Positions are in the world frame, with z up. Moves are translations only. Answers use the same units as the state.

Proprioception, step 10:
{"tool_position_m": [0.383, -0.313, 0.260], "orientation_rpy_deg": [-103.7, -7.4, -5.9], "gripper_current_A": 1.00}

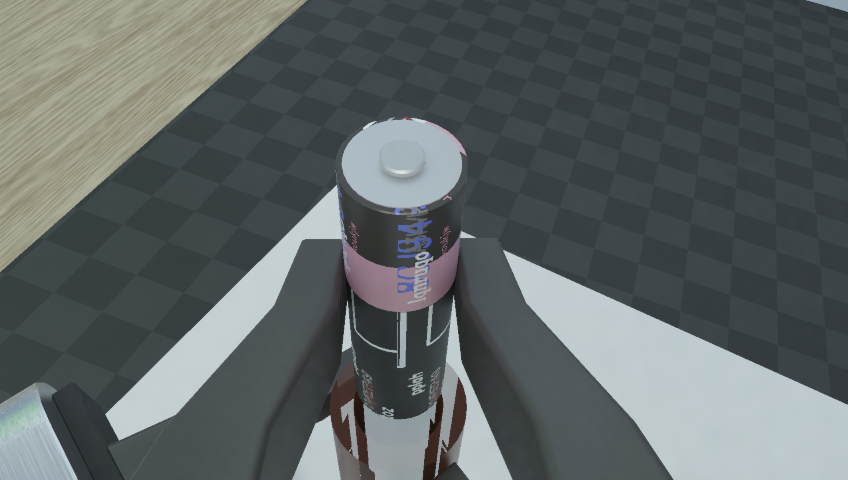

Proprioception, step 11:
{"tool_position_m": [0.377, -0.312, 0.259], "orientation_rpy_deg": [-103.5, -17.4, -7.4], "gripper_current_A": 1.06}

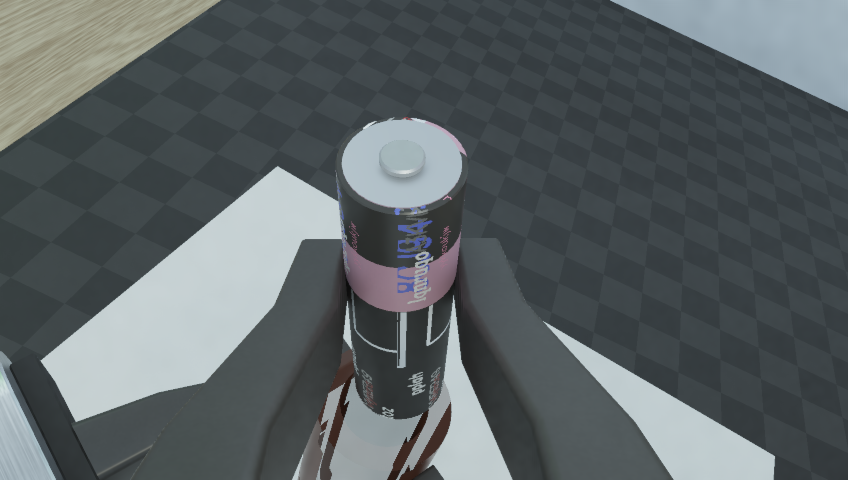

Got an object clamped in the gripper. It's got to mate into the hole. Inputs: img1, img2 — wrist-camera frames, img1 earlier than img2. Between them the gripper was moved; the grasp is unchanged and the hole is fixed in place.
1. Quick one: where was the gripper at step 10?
[0.383, -0.313, 0.260]
